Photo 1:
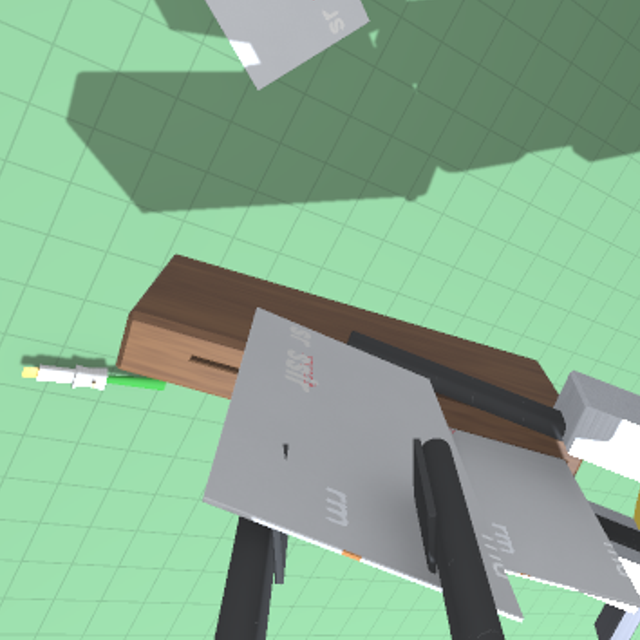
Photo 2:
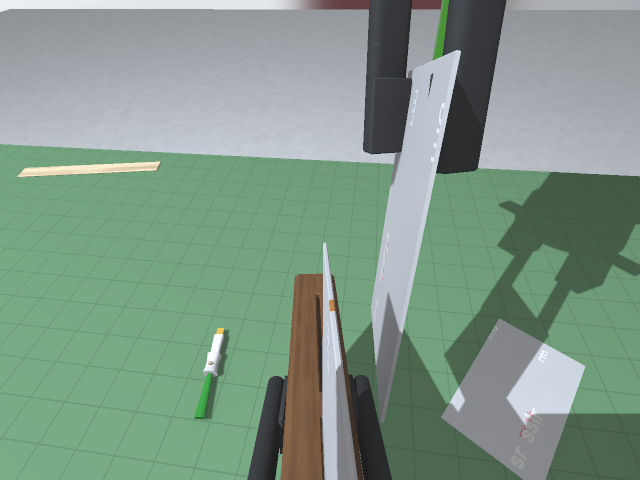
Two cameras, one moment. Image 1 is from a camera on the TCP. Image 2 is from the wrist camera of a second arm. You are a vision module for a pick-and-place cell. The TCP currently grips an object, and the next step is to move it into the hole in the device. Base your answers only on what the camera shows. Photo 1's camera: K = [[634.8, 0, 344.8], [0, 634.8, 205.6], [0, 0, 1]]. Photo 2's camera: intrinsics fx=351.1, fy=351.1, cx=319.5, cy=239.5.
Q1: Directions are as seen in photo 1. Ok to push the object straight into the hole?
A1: No. Tilt the object's back end 4.4 degrees away from the viewer, pivoting on its leading end. Roll it 6.9 degrees anticlockwise, as seen from its back end. Move the object 17 mm to the left and 14 mm away from the viewer. Then guide it straight in.
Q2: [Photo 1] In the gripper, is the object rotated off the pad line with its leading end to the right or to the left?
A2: Left
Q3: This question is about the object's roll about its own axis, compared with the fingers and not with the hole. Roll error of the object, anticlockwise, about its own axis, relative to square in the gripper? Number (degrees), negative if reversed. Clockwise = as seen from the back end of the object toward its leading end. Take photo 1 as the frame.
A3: -26.8
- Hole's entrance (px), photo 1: x=280, y=383
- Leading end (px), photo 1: x=344, y=344
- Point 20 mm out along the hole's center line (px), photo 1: x=274, y=422
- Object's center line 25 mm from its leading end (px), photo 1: x=348, y=383
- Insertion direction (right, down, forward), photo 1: [-0.01, -0.24, 0.97]
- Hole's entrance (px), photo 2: x=319, y=332
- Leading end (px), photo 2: x=375, y=352
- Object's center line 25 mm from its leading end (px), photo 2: x=387, y=287
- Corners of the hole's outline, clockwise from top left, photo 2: x=316, y=294, x=319, y=294, x=325, y=388, x=320, y=388
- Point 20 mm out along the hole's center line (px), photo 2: x=319, y=285
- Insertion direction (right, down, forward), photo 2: [0.00, 0.92, 0.39]
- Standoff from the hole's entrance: 2 mm
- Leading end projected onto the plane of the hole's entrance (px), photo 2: x=375, y=357
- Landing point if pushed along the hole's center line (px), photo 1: x=343, y=341
